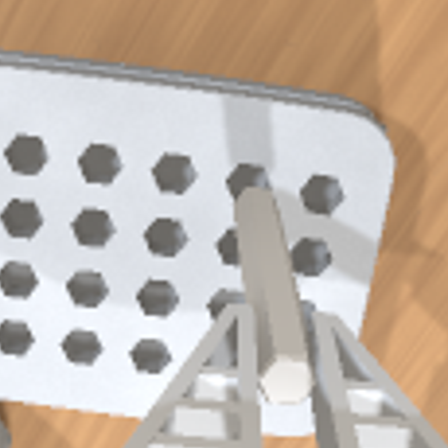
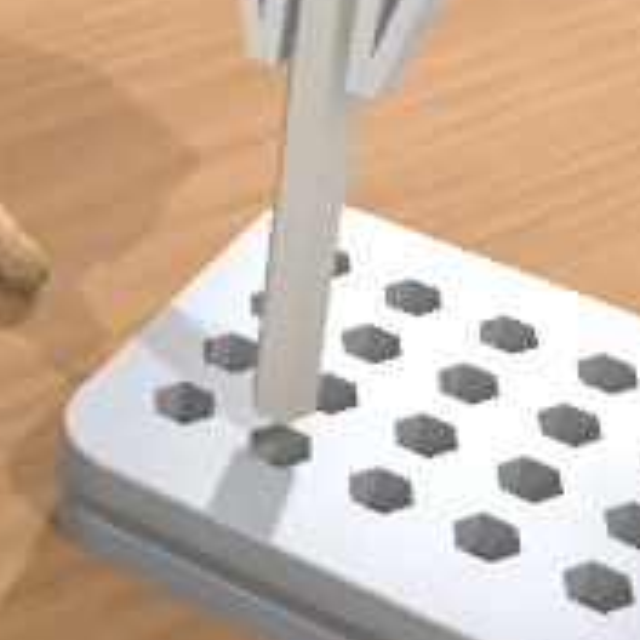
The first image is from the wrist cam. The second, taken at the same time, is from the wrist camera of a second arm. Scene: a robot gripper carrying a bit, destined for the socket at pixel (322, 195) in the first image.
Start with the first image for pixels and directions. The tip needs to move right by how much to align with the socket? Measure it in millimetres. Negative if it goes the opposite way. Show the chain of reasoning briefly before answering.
Tip at (255, 205), socket at (322, 195)
Gap along the axis ≈ 4.2 mm
Pushed straight in, it lands at (255, 199)
Its miss has a component of 66.8 px left
Scale that way ≈ 4.79 px/mm
Offset = 66.8 / 4.79 = 13.9 mm
Final answer: 13.9
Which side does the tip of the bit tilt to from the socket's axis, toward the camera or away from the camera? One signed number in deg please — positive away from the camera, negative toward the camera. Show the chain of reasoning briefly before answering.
Tip at (255, 205)
50 mm back along its center line: (276, 319)
If it were straight, that would be at (262, 303)
The difference has a component of 19.3 px away from the camera
At about 5.71 px/mm, that's 19.3 / 5.71 = 3.4 mm
Its back end leans asin(3.4 / 50) = 4° that way, so its tip points toward the camera
Final answer: -4
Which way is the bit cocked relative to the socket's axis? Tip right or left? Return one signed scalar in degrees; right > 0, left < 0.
-2
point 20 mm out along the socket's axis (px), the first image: (331, 226)
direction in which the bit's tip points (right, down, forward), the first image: [-0.05, -0.49, 0.87]
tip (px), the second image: (282, 406)
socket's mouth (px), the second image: (184, 402)
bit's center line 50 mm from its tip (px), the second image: (322, 84)
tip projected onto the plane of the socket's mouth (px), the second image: (279, 428)
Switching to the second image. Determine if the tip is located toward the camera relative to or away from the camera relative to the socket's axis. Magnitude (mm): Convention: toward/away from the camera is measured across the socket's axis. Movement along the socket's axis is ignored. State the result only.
toward, 2.9 mm
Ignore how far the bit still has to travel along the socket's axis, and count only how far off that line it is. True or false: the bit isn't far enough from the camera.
True
